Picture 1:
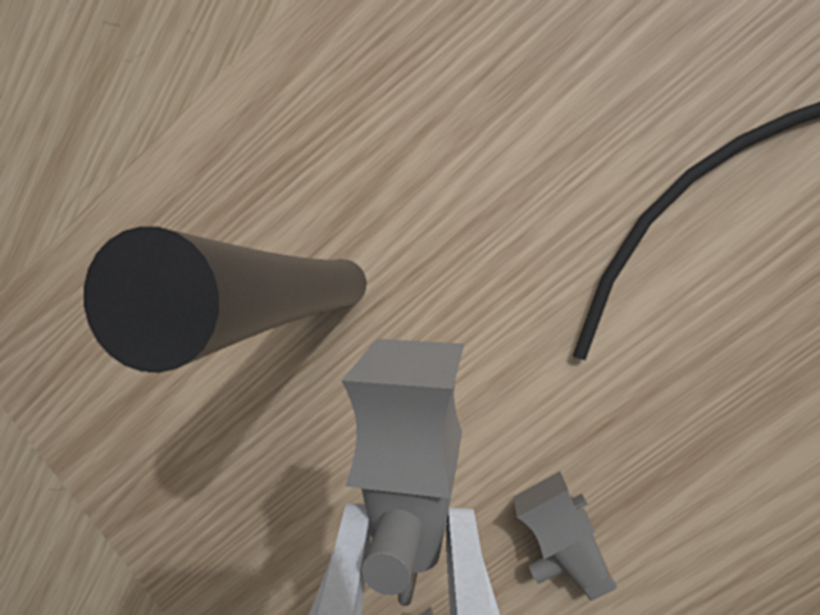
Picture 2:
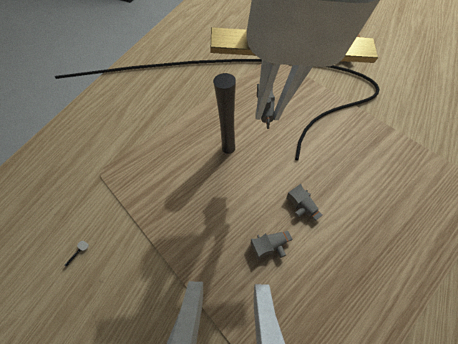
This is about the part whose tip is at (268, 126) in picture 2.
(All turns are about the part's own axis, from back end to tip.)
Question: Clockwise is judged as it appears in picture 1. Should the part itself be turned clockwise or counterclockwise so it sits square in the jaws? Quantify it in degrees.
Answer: counterclockwise, 9°
